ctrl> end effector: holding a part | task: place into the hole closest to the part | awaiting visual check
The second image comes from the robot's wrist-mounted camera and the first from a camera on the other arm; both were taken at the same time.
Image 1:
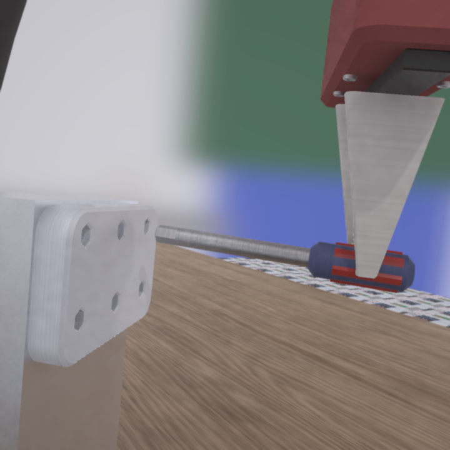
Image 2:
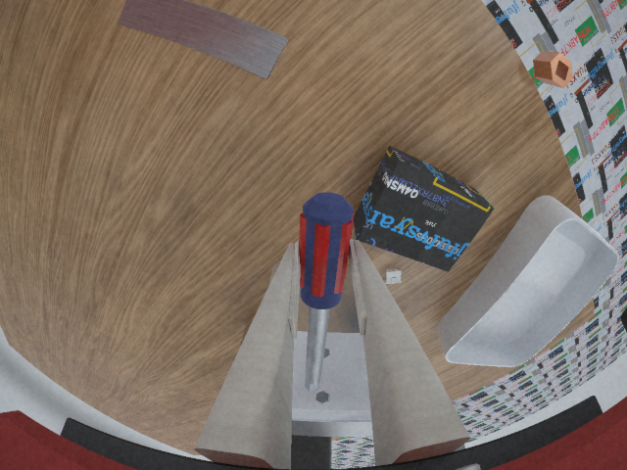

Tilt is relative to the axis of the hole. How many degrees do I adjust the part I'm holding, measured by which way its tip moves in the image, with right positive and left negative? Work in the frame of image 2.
2°

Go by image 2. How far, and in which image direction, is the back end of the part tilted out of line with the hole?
2° to the right

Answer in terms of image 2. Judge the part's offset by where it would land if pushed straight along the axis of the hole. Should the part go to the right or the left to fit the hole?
It should go to the right.

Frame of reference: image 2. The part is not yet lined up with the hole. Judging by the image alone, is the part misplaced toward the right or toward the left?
Toward the left

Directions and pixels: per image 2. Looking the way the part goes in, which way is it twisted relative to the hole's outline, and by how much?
Clockwise, 18°

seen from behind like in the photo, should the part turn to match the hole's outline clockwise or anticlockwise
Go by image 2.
anticlockwise

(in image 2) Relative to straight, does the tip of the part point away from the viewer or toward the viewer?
toward

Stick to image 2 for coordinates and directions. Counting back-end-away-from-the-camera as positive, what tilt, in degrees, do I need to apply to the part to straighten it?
-2 degrees
